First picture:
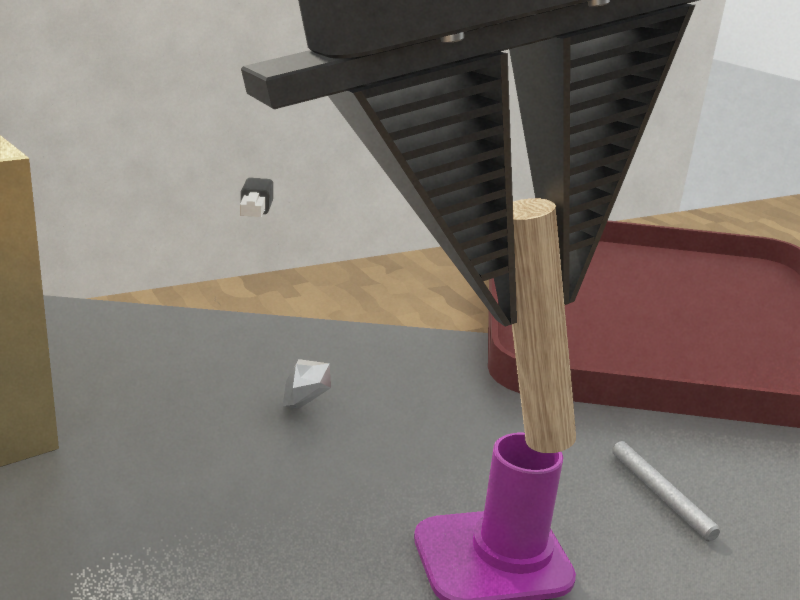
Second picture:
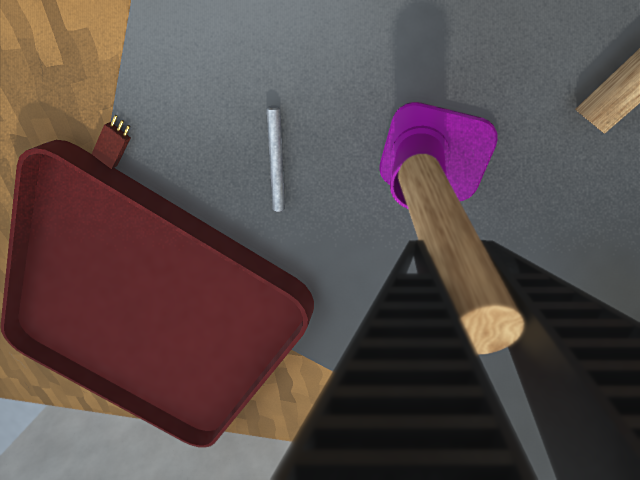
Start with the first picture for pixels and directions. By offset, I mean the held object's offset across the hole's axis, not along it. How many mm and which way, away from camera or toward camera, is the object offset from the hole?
6 mm toward the camera.
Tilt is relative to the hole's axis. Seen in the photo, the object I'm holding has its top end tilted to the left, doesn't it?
Yes
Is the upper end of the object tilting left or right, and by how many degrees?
Left, 13 degrees
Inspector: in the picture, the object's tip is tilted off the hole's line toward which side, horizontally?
Right
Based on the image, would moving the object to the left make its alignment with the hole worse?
No
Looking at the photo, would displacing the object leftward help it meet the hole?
Yes
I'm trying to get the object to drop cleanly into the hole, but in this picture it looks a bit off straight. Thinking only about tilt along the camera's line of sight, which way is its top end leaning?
Toward the camera
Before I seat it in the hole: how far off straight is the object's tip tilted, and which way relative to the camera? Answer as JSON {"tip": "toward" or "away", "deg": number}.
{"tip": "away", "deg": 4}
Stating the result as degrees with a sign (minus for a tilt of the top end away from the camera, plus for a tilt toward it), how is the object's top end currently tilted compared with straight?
+4°
